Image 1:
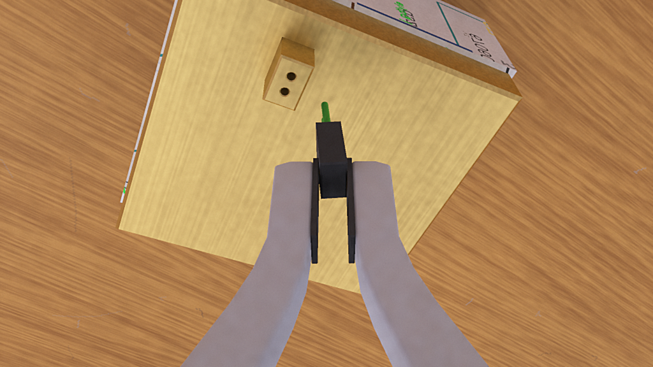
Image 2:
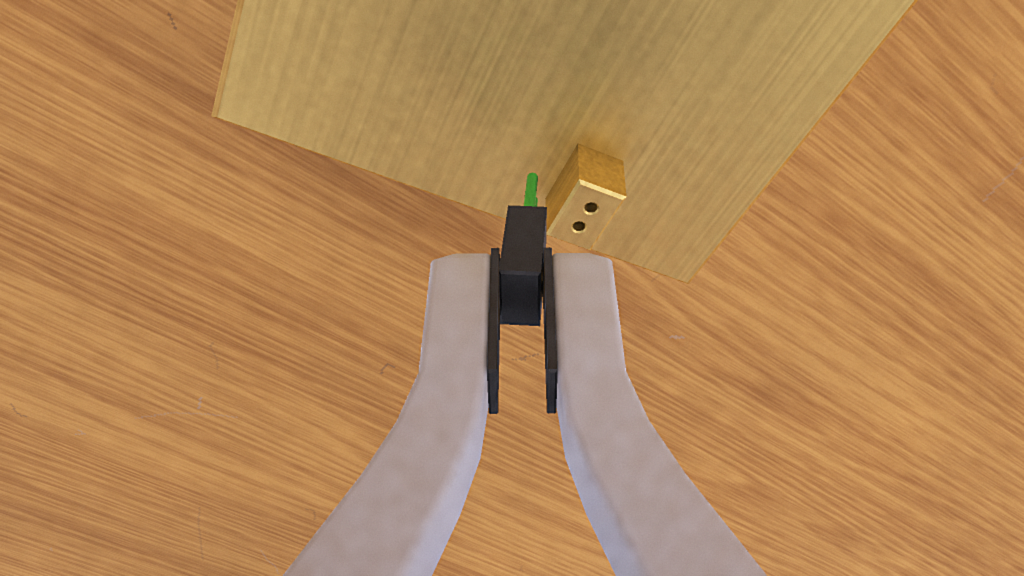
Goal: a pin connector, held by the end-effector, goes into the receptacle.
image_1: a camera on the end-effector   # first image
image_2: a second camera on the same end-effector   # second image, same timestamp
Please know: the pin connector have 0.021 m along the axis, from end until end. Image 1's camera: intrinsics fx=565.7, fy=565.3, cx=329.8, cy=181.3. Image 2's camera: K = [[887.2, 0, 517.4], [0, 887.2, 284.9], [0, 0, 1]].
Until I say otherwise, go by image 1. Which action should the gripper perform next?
Swing the pin connector's back end 2.9° left and 2.6° to the near side, pivoting on its tip. Twist it 24.0° clockwise, as seen from its back end. Shift the pin connector 7.1 mm left and 5.4 mm to the near side. Then slide it straight in.
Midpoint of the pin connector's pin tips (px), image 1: [324, 112]
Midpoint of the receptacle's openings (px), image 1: [288, 84]
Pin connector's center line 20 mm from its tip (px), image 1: [333, 178]
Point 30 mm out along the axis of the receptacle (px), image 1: [282, 182]
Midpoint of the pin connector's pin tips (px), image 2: [532, 188]
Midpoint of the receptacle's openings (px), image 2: [585, 218]
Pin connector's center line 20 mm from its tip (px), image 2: [520, 295]
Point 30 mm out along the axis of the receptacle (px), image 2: [591, 399]
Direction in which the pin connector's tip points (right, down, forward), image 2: [0.08, -0.66, 0.74]
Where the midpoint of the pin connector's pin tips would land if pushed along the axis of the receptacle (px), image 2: [532, 183]
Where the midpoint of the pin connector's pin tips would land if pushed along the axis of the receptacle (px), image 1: [324, 109]
